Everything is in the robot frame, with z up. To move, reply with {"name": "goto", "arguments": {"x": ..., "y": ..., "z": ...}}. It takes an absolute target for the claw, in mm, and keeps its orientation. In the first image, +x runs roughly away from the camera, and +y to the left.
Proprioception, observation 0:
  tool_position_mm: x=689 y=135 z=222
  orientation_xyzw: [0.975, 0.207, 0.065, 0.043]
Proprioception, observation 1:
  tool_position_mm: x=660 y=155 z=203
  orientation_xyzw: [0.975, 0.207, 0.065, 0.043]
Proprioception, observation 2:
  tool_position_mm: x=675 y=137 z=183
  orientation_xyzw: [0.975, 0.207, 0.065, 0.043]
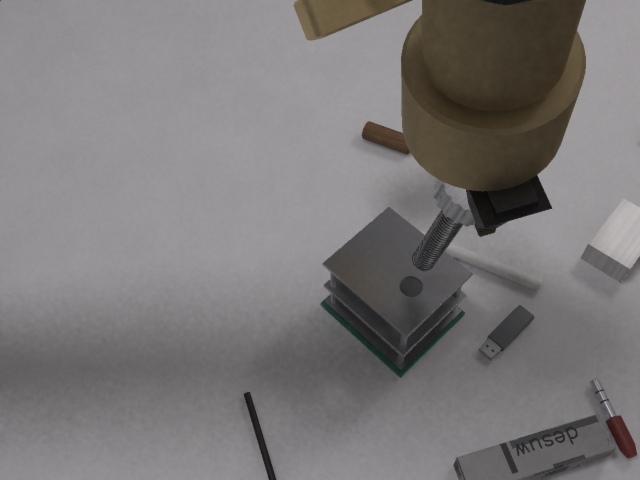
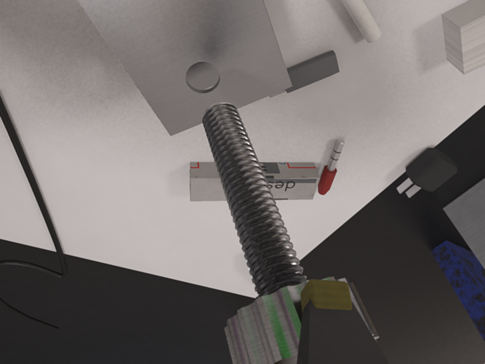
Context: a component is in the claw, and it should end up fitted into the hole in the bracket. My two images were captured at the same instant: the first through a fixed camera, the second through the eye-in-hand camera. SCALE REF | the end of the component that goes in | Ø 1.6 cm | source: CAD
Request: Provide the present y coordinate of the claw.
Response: 137
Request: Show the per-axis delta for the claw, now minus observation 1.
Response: x=15 y=-18 z=-20
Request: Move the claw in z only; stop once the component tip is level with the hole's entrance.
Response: {"name": "goto", "arguments": {"x": 675, "y": 137, "z": 151}}
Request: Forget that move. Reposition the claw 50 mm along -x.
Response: {"name": "goto", "arguments": {"x": 625, "y": 137, "z": 183}}
